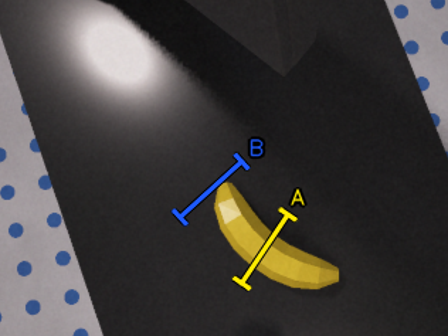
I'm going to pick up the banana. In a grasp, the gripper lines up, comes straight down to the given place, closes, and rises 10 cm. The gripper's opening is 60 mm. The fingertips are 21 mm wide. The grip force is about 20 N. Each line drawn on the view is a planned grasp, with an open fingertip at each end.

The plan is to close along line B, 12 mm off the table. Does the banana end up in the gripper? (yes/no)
no
